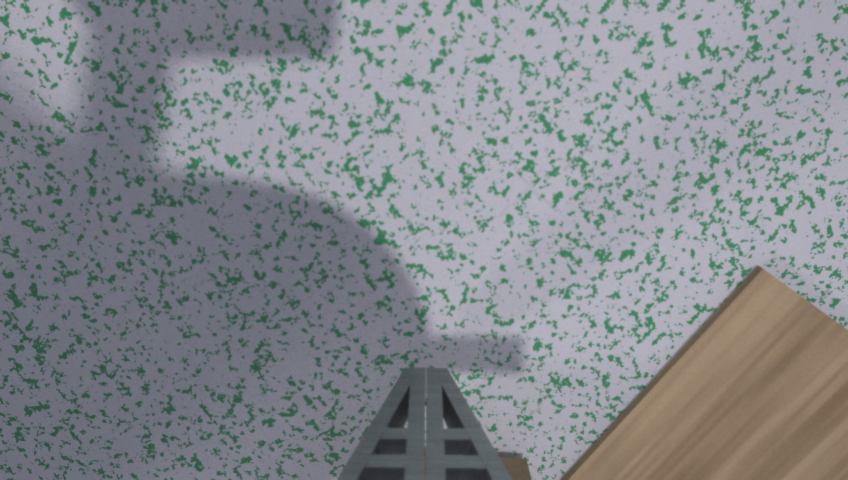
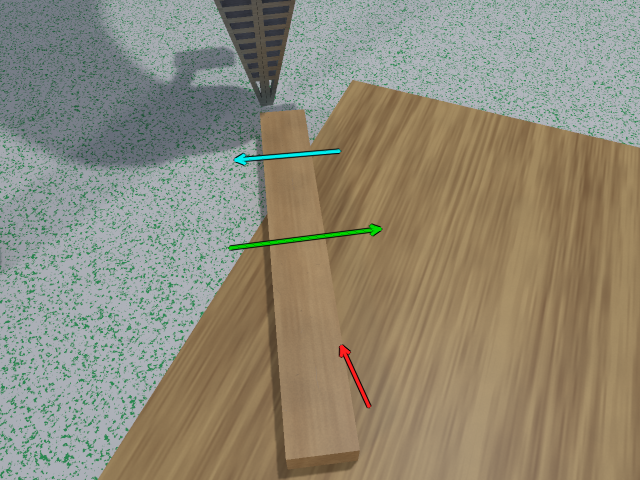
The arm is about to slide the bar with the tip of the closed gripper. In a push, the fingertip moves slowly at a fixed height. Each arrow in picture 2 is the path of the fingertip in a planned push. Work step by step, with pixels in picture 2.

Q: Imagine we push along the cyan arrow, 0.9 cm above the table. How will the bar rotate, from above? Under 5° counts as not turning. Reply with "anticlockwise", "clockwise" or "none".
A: Center of mass: (297, 247)
Path: (338, 151) to (236, 159)
Looking along the push, its line passes 7.8 cm right of the center of mass.
Pushing on the right turns it counterclockwise.
Answer: anticlockwise
